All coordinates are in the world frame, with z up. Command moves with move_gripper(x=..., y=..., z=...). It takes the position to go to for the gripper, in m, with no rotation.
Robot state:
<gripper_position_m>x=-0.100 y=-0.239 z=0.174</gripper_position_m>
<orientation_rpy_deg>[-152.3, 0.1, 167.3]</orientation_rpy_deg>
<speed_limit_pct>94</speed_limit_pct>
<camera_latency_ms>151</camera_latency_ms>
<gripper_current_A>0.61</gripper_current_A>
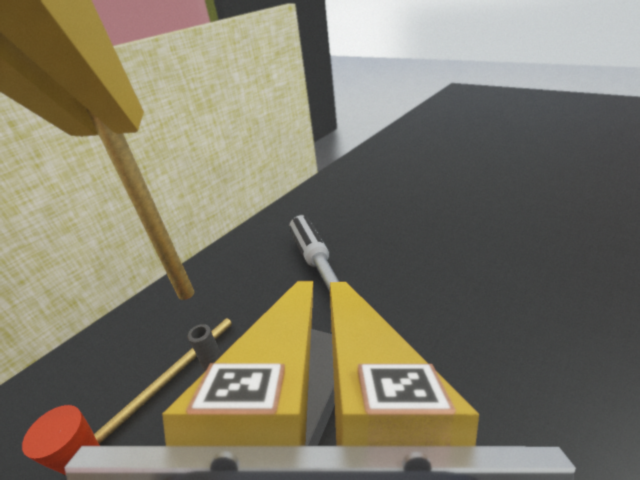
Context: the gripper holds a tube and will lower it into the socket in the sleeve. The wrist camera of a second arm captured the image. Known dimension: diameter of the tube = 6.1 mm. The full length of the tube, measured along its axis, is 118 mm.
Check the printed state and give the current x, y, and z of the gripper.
x=-0.100 y=-0.239 z=0.174

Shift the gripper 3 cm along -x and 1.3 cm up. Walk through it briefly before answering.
Now at x=-0.100 y=-0.239 z=0.174
Move by x=-0.030 y=0.000 z=0.013
x: -0.100 - 0.030 = -0.130
y: -0.239 + 0.000 = -0.239
z: 0.174 + 0.013 = 0.187
Answer: move_gripper(x=-0.130, y=-0.239, z=0.187)

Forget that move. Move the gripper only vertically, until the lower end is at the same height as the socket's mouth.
move_gripper(x=-0.100, y=-0.239, z=0.151)
